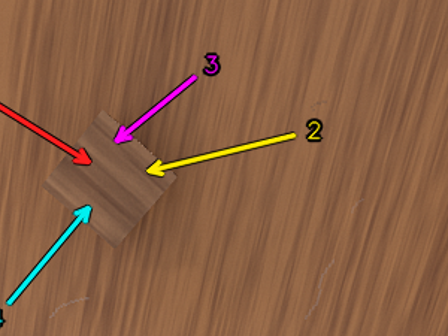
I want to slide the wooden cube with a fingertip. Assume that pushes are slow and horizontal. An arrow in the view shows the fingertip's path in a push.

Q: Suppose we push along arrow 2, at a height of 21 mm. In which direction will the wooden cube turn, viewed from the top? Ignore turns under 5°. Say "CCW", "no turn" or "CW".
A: CW
